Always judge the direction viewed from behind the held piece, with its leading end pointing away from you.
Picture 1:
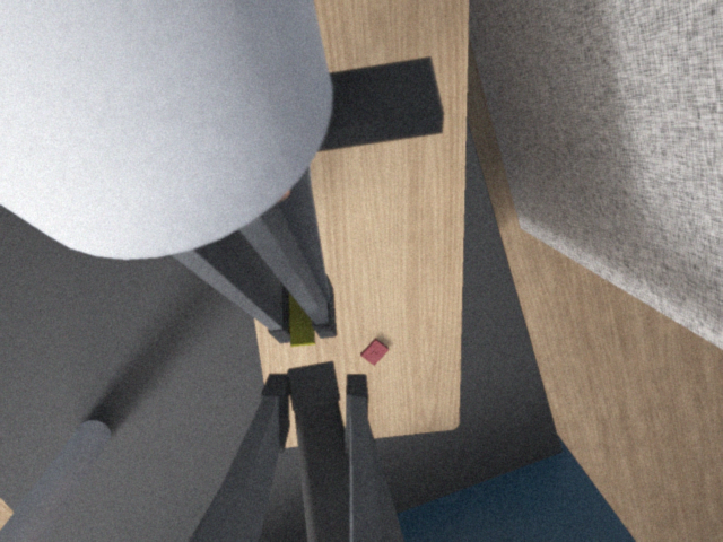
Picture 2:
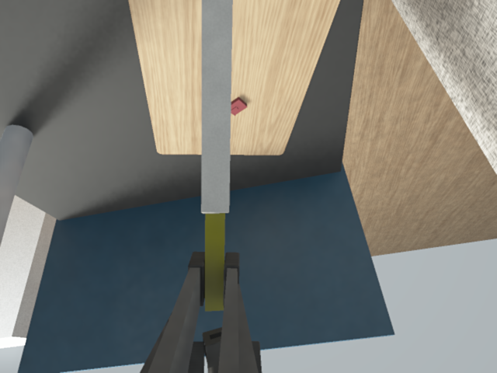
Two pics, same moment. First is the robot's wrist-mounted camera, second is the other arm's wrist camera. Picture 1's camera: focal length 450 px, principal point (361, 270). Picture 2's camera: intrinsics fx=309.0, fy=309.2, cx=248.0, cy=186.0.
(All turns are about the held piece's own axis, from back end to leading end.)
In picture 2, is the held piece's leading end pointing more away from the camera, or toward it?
Toward

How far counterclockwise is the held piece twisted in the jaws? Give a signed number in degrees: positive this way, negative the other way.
-9
